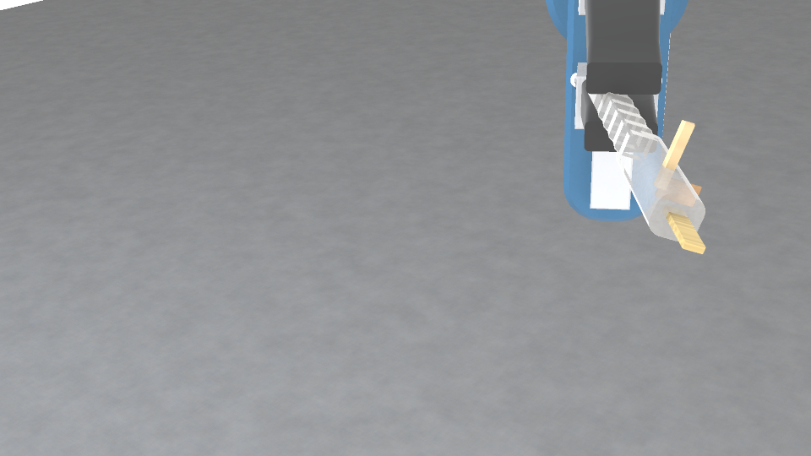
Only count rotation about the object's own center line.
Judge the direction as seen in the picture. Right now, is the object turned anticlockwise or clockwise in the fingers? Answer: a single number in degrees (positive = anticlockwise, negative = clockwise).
-19.2
